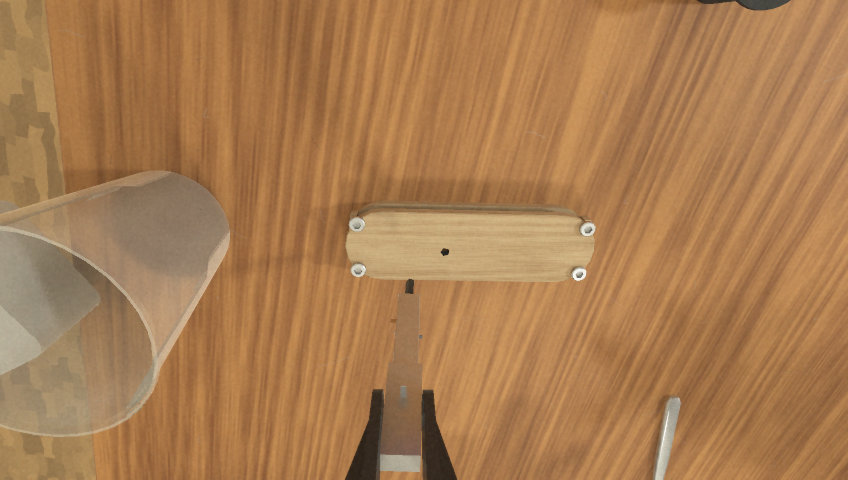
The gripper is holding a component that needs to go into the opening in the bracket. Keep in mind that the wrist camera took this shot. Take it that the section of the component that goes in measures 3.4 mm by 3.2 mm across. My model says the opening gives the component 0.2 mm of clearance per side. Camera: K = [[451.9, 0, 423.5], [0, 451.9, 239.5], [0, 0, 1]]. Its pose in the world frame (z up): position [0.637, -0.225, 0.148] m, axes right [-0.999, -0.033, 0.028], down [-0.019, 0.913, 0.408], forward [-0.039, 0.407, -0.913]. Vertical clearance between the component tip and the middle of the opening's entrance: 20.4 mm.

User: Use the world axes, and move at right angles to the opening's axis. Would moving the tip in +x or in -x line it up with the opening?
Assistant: -x
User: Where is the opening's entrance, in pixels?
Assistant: [445, 252]
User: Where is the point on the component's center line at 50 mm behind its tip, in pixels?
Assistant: [404, 381]
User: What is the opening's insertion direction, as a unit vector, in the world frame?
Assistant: [0.00, 0.00, -1.00]
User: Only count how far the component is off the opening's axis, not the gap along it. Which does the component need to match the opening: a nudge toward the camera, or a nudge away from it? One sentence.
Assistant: It needs a nudge toward the camera.
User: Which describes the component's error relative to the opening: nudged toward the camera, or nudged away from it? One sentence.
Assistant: It's nudged away from the camera.
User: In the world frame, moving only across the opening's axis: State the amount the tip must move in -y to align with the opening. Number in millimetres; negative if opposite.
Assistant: +3.5
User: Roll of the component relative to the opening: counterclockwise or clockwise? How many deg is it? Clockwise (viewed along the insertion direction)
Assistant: Can't tell exactly from this view: probably between 26 degrees clockwise and 9 degrees counterclockwise. A closer look or another angle would help.
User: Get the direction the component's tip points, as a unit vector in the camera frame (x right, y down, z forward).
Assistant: [0.01, -0.55, 0.84]
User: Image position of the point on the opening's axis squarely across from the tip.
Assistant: [448, 274]
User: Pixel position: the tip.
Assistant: [410, 281]
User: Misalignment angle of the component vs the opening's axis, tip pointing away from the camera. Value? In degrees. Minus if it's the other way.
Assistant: -9
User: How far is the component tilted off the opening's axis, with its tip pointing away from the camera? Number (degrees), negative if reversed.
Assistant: -9
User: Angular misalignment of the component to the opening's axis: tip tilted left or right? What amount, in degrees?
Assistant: right, 3 degrees
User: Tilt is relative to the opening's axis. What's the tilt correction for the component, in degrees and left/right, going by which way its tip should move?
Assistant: 3° left
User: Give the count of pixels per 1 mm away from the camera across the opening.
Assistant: 2.0
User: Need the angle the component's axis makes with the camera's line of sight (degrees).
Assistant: 38 degrees
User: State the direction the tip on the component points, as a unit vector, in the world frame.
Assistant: [-0.03, -0.16, -0.99]
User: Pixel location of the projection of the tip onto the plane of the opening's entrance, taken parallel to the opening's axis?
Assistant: [410, 258]
